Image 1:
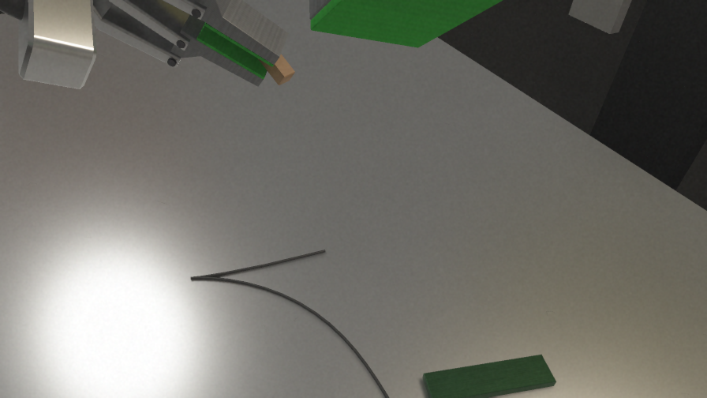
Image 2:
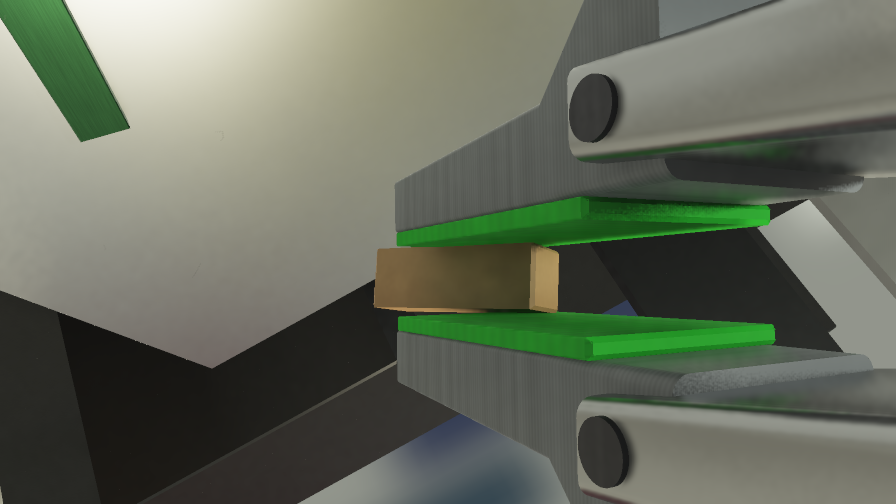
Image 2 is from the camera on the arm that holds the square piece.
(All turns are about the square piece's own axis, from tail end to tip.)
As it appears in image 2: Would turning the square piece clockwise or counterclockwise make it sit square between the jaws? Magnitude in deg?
counterclockwise, 7 deg
